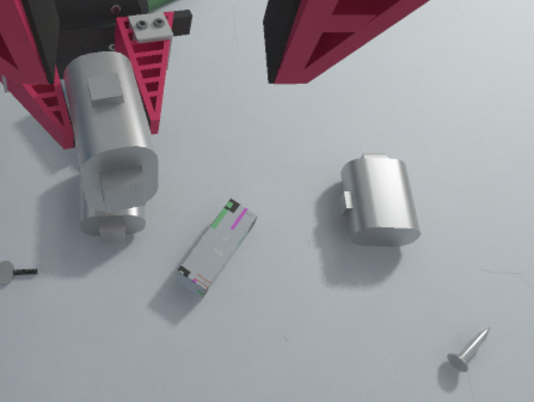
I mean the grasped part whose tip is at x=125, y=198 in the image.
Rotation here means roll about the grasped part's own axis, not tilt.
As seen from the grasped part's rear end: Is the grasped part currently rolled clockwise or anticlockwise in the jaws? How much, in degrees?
5.4 deg clockwise

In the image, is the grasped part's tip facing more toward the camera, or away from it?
toward

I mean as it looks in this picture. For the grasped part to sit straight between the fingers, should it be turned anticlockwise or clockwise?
clockwise

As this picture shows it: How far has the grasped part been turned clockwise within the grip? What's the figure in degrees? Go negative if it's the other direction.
-5.4
